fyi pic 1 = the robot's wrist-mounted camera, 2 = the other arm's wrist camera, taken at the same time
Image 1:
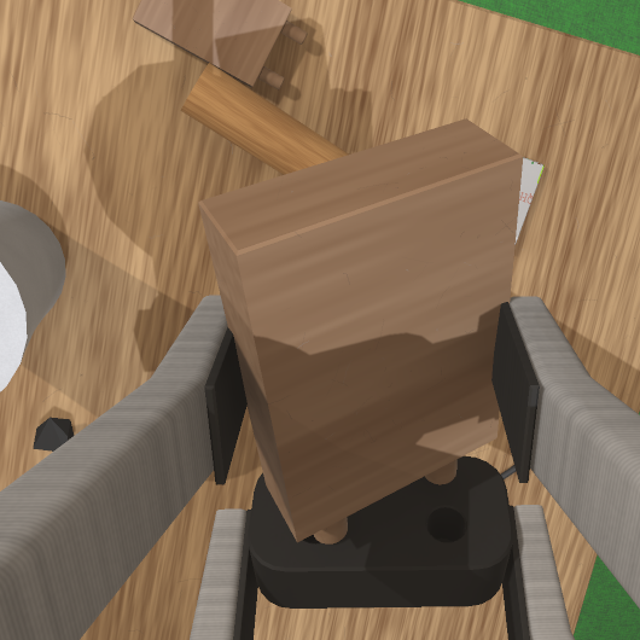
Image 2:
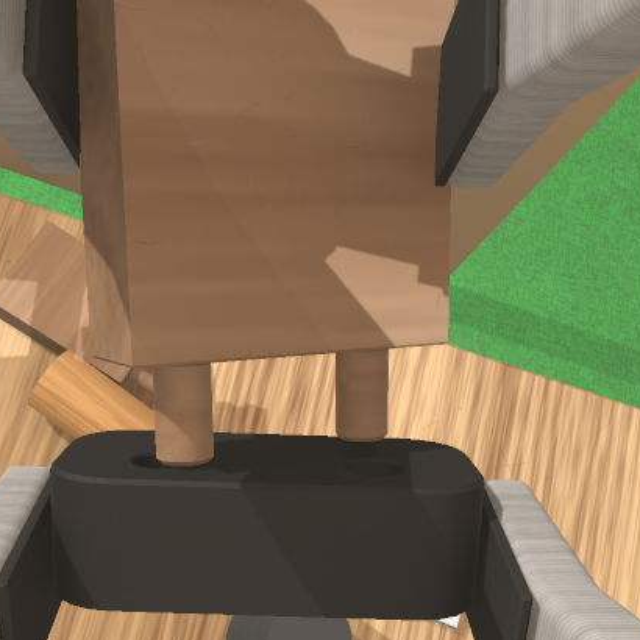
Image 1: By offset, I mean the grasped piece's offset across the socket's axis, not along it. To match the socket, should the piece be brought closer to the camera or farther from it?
Closer
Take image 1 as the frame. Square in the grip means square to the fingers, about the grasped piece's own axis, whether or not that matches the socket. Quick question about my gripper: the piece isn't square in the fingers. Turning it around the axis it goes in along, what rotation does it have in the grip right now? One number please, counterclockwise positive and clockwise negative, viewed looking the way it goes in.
29.4°
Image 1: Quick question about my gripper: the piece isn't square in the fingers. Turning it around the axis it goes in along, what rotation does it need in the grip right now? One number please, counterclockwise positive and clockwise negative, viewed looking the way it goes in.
-29.4°
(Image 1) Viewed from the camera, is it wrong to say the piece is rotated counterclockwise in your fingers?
No
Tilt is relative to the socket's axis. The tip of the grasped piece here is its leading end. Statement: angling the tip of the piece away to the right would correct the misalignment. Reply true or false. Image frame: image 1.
false
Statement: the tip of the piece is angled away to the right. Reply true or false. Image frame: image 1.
true
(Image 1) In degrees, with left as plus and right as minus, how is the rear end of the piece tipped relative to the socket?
+3.0°
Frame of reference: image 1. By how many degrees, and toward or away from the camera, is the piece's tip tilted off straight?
2.1 degrees, toward the camera.
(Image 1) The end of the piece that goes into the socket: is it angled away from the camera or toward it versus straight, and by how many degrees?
Toward the camera, 2.1°
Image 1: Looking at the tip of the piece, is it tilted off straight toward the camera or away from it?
Toward
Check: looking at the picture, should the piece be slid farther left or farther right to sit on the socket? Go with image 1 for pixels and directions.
Farther left
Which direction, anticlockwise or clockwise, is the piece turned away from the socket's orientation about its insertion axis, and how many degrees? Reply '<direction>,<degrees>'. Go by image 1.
anticlockwise,29.5
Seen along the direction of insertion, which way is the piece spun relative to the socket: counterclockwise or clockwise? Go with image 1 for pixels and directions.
It's spun counterclockwise.
